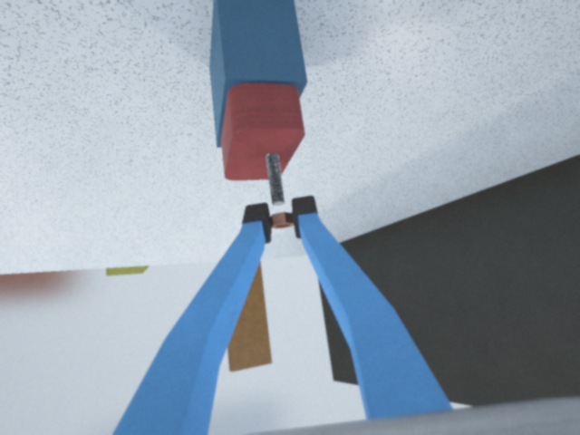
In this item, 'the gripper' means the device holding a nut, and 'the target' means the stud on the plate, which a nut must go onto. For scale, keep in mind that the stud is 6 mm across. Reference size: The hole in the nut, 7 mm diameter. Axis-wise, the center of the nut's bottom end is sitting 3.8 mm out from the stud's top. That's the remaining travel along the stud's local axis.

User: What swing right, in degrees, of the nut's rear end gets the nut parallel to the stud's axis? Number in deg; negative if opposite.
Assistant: 0
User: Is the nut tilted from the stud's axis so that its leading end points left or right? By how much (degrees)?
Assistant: 0 degrees
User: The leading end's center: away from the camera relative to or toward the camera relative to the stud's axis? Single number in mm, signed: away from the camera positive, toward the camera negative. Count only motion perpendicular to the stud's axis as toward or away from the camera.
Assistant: 4.6
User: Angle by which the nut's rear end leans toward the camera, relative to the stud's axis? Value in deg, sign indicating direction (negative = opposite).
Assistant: 0
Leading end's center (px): [281, 214]
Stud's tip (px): [278, 204]
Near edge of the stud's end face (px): [278, 202]
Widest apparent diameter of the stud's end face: 13 px
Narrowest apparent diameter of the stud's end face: 4 px
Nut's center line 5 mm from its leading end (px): [282, 225]
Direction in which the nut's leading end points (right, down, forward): [-0.13, -0.96, 0.24]
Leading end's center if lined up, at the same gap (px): [279, 212]
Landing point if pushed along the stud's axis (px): [280, 206]
